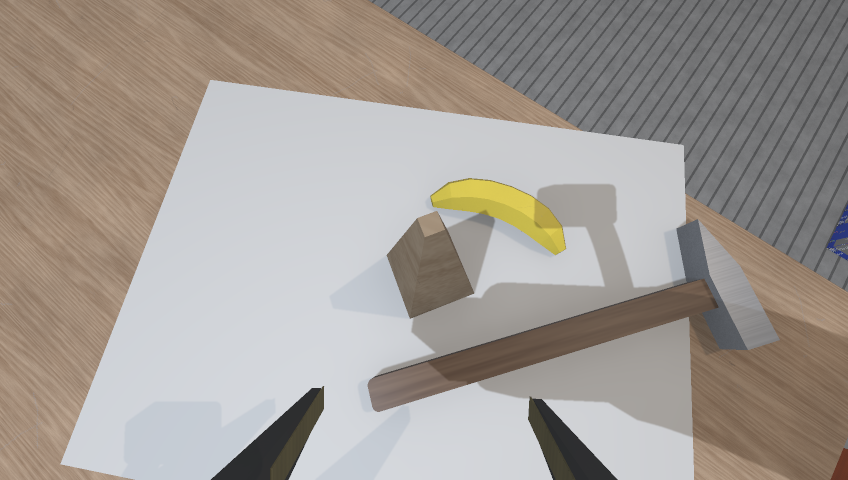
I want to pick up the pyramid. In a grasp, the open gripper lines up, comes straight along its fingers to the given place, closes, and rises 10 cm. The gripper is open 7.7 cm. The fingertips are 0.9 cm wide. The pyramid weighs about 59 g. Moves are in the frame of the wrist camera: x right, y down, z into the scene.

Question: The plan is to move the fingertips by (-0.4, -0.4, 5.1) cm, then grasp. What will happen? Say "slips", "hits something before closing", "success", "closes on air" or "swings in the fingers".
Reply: closes on air
